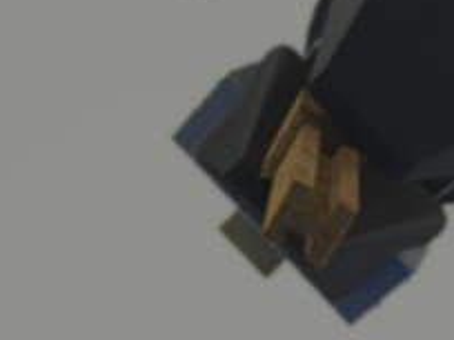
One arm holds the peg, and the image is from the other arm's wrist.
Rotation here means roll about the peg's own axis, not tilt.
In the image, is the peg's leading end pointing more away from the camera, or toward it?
toward

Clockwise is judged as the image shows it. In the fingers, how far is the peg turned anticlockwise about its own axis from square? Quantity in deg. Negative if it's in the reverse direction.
+14.1

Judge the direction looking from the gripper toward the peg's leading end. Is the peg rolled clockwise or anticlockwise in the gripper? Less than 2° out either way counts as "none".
clockwise

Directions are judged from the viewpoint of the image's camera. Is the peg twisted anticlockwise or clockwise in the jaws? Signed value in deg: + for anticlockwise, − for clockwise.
+14.1
